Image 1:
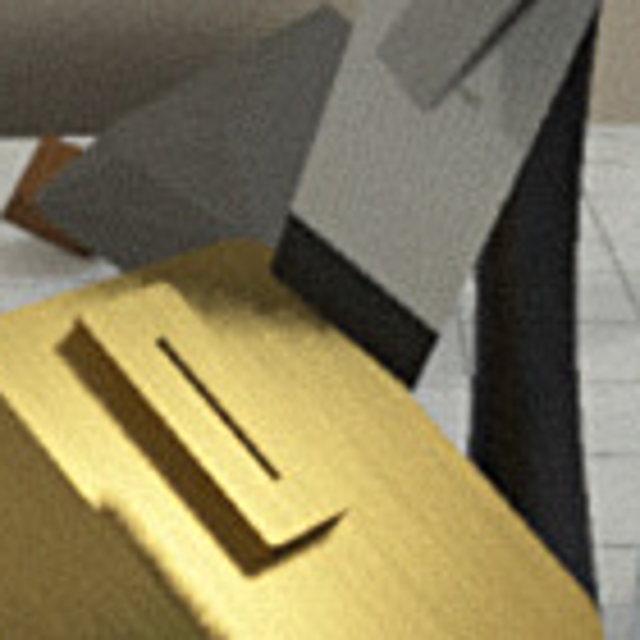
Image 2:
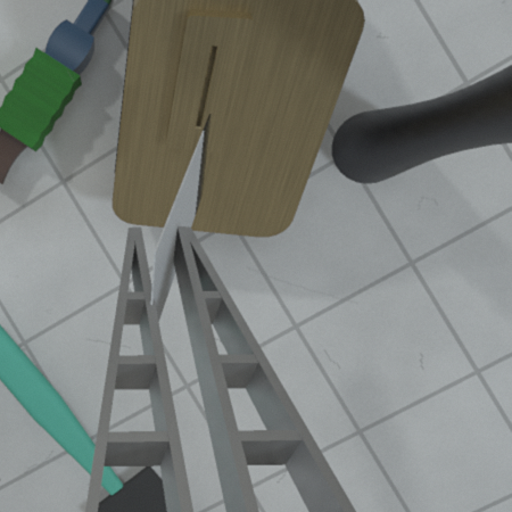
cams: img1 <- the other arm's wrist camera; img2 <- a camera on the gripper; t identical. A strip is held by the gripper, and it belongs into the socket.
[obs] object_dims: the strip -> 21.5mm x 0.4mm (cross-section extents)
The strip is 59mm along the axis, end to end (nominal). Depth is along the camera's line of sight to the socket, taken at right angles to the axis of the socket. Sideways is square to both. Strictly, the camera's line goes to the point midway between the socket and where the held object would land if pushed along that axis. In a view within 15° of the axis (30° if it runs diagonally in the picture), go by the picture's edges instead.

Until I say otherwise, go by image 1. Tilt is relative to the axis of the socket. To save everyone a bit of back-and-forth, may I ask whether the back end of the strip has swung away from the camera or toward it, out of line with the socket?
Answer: Toward
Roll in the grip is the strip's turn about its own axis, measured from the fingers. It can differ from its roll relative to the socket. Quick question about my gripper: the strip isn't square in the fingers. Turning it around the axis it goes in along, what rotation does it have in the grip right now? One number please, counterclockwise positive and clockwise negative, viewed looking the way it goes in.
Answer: 3.3°
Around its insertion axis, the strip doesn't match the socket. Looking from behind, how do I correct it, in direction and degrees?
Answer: Clockwise by 5.4°
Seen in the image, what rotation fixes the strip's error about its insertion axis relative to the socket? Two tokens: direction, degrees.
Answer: clockwise 5.4
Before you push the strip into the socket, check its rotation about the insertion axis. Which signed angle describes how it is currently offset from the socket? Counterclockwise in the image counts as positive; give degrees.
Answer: +5.4°
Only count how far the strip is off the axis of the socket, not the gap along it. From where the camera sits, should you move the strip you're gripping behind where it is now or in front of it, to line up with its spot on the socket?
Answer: Behind
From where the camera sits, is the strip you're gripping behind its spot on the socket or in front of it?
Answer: In front
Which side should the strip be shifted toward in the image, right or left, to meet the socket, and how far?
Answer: Left, 6.4 mm
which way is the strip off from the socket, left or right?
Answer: right
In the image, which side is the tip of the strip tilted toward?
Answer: Right
